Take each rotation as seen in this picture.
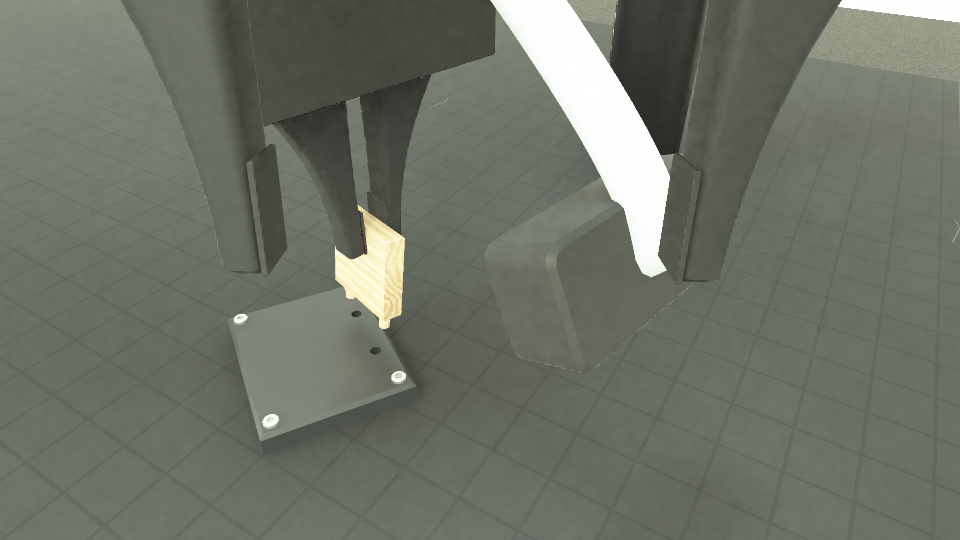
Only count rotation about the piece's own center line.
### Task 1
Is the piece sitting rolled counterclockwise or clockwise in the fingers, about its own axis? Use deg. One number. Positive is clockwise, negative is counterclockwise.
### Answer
4
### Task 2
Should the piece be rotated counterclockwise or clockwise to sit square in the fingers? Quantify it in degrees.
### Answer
counterclockwise, 4°
